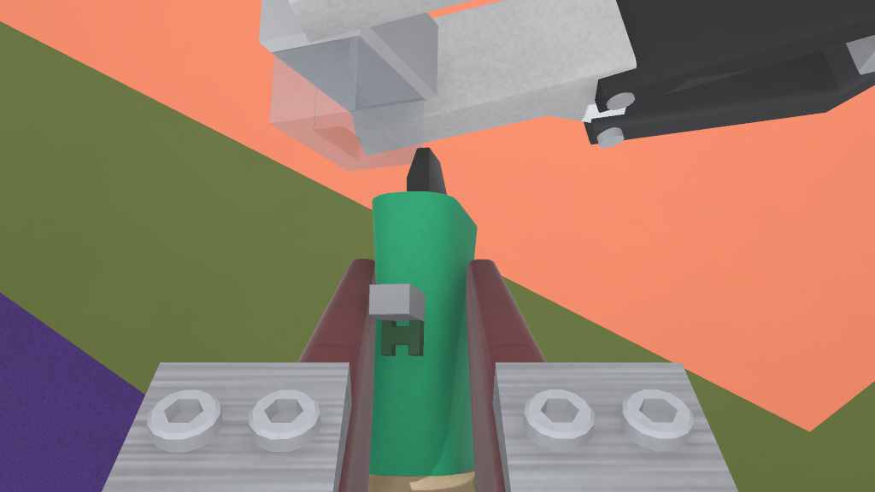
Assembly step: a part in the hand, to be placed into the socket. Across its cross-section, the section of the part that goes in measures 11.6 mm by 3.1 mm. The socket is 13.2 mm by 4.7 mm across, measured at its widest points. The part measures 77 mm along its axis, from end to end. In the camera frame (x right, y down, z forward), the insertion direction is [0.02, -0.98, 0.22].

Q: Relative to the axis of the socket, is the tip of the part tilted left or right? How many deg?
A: 0°
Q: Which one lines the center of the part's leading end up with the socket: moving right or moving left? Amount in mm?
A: 11.1 mm left
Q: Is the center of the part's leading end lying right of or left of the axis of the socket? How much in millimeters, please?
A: 11.1 mm right
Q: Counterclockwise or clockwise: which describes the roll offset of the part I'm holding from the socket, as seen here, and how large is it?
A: Clockwise, 9°.
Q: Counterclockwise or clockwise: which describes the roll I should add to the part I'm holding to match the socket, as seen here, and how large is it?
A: Counterclockwise, 9°.
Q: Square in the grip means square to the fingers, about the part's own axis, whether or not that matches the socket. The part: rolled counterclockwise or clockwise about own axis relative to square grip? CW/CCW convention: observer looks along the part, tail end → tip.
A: Counterclockwise
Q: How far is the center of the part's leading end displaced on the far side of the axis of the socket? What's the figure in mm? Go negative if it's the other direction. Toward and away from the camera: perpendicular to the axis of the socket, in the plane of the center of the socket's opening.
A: +2.9
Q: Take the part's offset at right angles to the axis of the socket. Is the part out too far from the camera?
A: Yes
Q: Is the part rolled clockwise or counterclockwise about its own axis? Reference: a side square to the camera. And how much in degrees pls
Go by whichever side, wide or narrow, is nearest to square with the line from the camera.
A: 15° counterclockwise
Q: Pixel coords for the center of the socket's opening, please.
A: (351, 144)
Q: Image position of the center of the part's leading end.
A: (428, 155)
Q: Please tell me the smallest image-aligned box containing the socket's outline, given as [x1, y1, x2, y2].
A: [311, 125, 387, 160]
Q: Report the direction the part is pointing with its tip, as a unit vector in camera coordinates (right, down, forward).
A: [0.02, -0.98, 0.22]
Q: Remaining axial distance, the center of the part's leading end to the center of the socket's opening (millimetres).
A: 0.2 mm
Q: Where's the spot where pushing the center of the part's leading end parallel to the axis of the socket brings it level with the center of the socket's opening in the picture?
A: (428, 154)
